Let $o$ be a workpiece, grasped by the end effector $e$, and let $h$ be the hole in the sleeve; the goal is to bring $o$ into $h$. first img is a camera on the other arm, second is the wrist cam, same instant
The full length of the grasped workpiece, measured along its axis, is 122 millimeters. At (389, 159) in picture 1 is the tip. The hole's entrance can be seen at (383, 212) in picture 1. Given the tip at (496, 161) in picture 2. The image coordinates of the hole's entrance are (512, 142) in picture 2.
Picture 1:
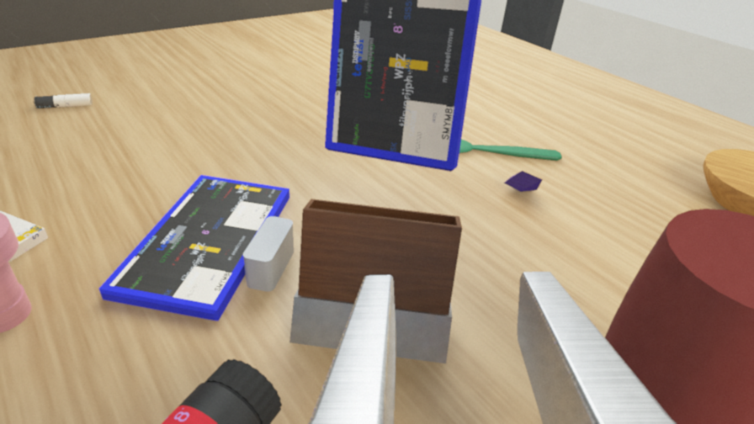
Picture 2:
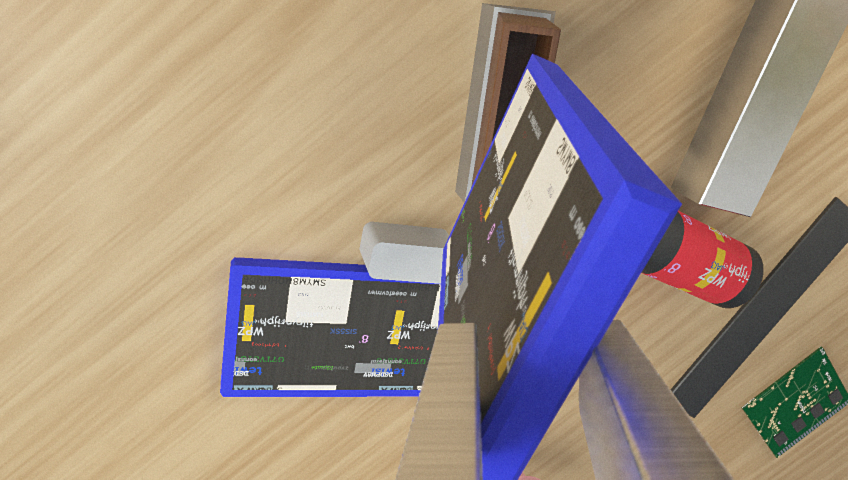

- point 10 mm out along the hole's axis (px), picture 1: (385, 192)
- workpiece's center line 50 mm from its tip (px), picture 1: (400, 52)
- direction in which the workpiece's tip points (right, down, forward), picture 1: [-0.09, 0.95, 0.31]
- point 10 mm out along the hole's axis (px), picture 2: (514, 150)
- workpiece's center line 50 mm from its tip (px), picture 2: (506, 219)
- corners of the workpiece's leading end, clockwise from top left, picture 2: (534, 59), (550, 66), (463, 251), (448, 245)
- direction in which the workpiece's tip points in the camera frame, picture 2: [0.05, -0.38, 0.92]
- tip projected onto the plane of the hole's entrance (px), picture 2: (493, 140)
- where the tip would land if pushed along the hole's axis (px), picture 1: (383, 208)
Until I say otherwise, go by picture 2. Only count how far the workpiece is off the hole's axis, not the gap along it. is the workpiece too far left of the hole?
yes
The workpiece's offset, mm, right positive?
-6.2 mm
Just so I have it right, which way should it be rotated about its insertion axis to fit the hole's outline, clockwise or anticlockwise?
Anticlockwise
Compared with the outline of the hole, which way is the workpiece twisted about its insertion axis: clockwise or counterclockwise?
It's twisted clockwise.
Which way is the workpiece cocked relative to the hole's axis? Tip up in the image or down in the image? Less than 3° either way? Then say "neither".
neither
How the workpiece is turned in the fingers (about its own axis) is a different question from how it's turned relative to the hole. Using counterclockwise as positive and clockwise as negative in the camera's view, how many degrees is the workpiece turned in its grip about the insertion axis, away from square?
-25°
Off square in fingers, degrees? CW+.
+25°
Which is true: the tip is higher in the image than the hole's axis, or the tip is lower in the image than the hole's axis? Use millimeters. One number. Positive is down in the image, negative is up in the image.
-0.6
